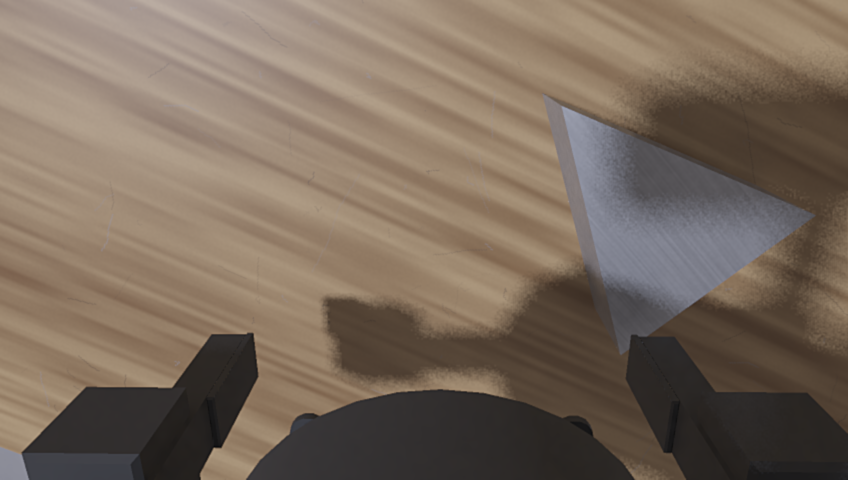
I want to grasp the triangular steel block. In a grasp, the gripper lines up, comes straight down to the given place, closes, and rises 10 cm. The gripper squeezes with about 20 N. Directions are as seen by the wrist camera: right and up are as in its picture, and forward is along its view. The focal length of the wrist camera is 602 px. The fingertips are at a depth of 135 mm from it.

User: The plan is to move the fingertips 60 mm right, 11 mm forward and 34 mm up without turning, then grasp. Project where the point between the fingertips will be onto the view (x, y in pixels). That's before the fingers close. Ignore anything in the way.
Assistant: (685, 208)

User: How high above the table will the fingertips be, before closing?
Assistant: 13 mm

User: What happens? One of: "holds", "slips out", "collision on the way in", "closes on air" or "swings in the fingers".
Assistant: holds

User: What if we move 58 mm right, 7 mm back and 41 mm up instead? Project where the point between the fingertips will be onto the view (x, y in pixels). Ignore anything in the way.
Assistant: (713, 167)

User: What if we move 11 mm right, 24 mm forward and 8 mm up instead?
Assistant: (480, 306)
